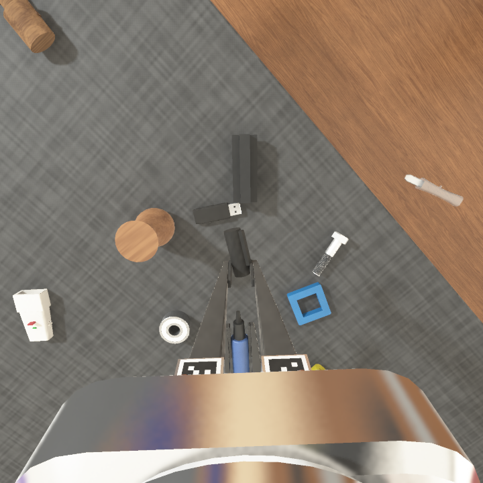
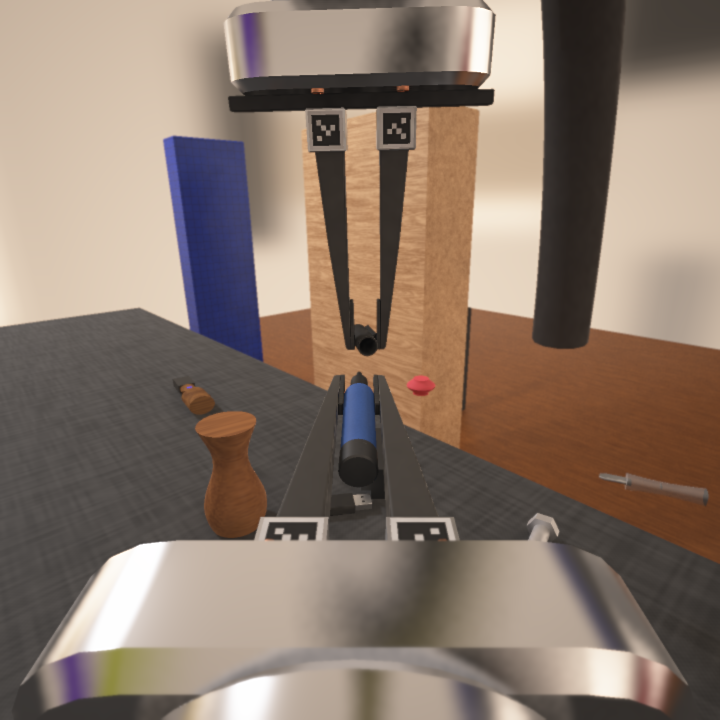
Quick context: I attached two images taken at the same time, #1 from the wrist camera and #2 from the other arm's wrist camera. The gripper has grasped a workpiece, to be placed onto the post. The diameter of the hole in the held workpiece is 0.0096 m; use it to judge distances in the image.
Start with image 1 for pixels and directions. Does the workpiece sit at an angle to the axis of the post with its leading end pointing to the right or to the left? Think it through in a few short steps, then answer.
Leading end at [242, 274]
30 mm back along its center line: [232, 232]
If it were straight, that would be at [240, 232]
The difference has a component of 8.3 px to the left
At about 1.52 px/mm, that's 8.3 / 1.52 = 5.5 mm
Its back end leans asin(5.5 / 30) = 11° that way, so its leading end points to the right
=> right
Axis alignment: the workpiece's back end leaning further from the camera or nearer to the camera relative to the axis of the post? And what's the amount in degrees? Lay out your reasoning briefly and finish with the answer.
Leading end at [242, 274]
30 mm back along its center line: [232, 232]
If it were straight, that would be at [240, 232]
The difference has a component of 1.7 px further from the camera
At about 0.48 px/mm, that's 1.7 / 0.48 = 3.5 mm
Its back end leans asin(3.5 / 30) = 7° that way, so its leading end points nearer to the camera
=> further, 7°
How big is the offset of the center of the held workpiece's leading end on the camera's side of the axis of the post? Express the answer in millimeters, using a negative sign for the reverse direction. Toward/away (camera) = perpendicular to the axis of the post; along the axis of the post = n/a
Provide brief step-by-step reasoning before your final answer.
Image 1: leading end at [242, 274], post at [238, 311]
Image 2: leading end at [368, 346], post at [359, 374]
Let g be the gap along the axis, d the offset away from image 1's camera, and s the offset to the right in image 1
s ≈ 4.6 mm
In image 1 it looks 24.7 mm out along the axis: 0.84 g + 0.54 d - 0.01 s = 24.7
In image 2 it looks 15.1 mm out along the axis: 0.43 g - 0.9 d + 0.02 s = 15.1
Solving: g = 30.7 mm, d = -2.0 mm
=> 2.0
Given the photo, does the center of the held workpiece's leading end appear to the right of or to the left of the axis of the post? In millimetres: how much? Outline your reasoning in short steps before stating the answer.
Leading end at [242, 274], post at [238, 311]
Gap along the axis ≈ 30.8 mm
Pushed straight on, it lands at [244, 312]
Its miss has a component of 6.4 px to the right
Scale that way ≈ 1.38 px/mm
Offset = 6.4 / 1.38 = 4.6 mm
=> right, 4.6 mm
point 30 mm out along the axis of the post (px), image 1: [236, 274]
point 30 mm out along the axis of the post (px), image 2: [359, 350]
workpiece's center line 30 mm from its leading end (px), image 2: [358, 333]
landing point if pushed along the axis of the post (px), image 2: [368, 370]
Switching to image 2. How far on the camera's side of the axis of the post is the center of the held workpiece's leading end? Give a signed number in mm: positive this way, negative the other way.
2.1
